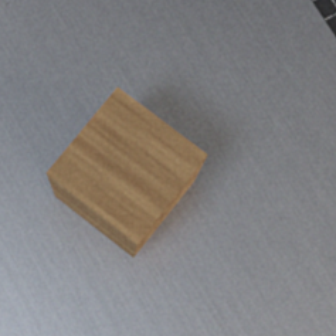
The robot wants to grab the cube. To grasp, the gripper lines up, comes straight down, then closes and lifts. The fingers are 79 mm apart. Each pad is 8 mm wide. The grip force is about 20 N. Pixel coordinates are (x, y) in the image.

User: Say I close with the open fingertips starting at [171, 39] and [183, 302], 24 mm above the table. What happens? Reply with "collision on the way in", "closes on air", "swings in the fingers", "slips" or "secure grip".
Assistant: slips
